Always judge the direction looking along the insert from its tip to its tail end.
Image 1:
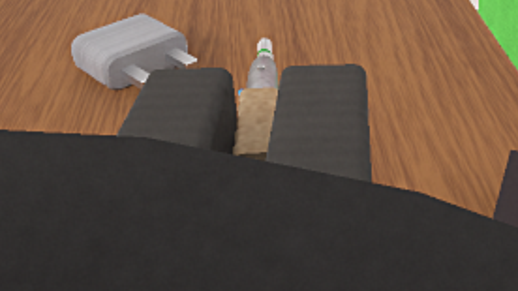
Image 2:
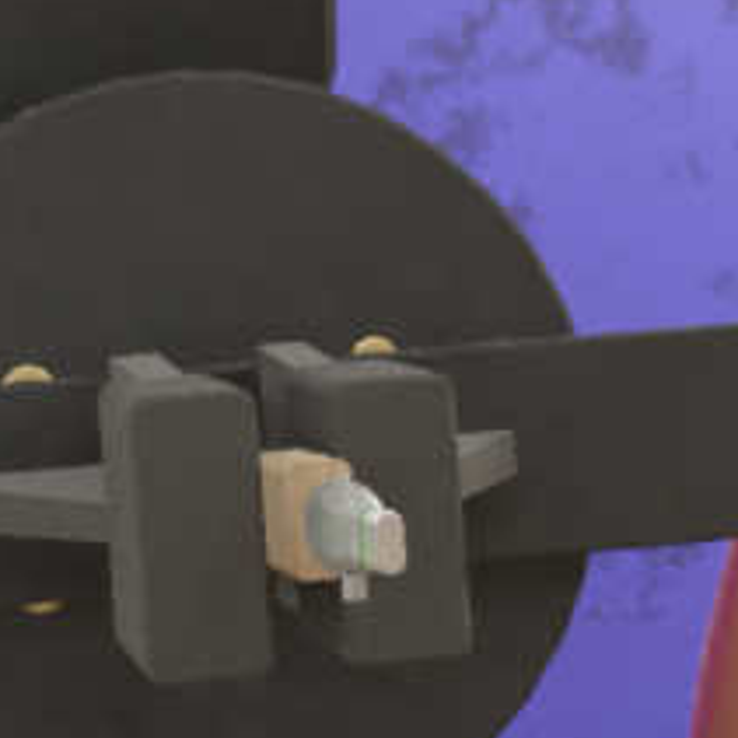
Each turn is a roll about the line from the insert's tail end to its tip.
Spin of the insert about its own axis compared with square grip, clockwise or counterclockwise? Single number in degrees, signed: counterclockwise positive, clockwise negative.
0
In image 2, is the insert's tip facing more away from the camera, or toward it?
Toward
